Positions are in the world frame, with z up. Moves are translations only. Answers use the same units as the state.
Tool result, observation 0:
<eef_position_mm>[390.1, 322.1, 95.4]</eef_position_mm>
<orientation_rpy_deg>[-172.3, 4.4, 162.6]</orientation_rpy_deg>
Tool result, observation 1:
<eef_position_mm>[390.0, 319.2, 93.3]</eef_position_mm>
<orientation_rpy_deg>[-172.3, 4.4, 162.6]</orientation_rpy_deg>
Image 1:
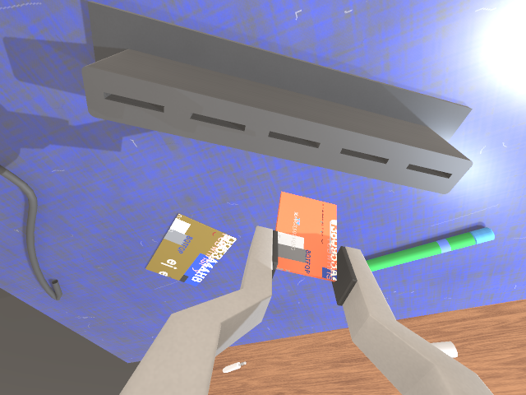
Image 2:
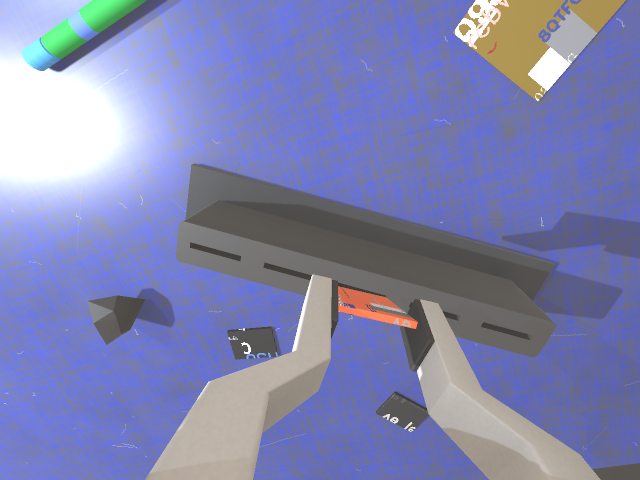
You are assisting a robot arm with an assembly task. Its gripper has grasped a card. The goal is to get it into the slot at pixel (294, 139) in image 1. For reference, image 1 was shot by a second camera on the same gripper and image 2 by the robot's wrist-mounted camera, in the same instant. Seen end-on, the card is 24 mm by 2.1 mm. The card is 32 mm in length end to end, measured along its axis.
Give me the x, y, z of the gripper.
[390.0, 319.2, 93.3]

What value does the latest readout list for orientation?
[-172.3, 4.4, 162.6]

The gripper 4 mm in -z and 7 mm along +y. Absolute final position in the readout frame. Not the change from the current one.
[390.0, 326.2, 89.3]

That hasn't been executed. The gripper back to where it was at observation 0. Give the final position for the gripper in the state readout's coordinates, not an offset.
[390.1, 322.1, 95.4]
